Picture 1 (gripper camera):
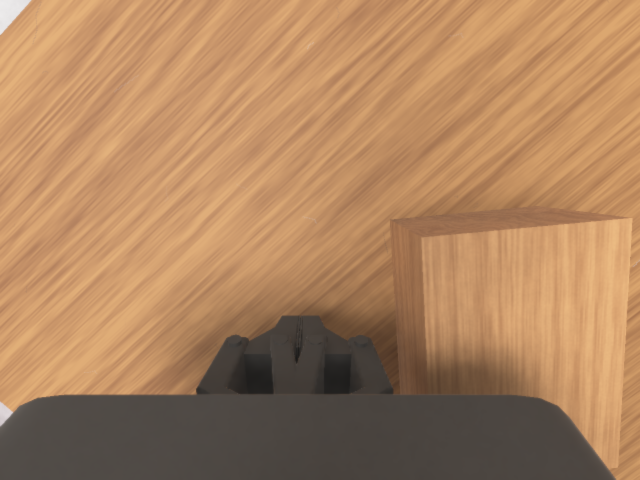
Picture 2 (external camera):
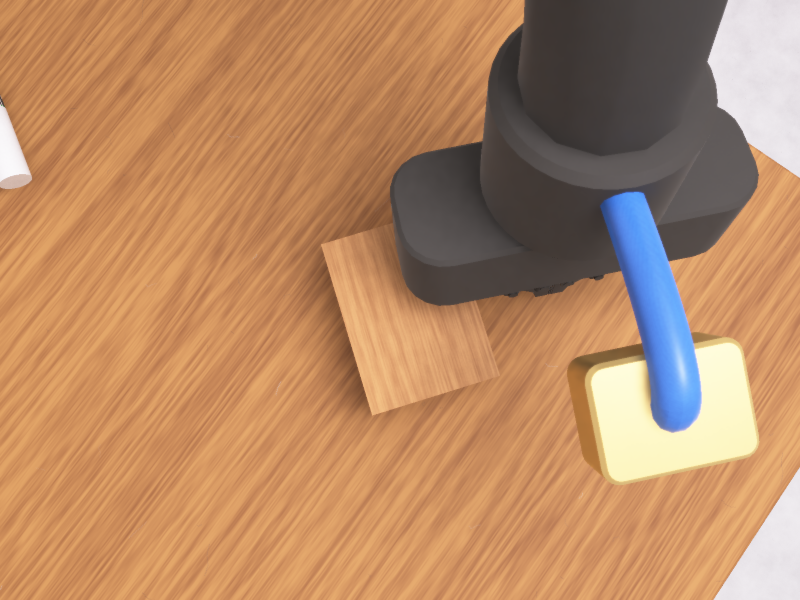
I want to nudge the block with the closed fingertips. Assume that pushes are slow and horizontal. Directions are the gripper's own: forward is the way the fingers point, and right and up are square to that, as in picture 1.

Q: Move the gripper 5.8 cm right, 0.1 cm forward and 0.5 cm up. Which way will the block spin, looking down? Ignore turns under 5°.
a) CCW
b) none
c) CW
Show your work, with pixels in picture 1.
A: The push goes from (301, 339) to (448, 326).
In picture 1, it goes mostly right.
The center of mass is at (490, 329). Projected to the push's height, it's at (481, 321).
The push's line passes through the center of mass.
Pushing right, through the center of mass, slides it with almost no turn.
Answer: b
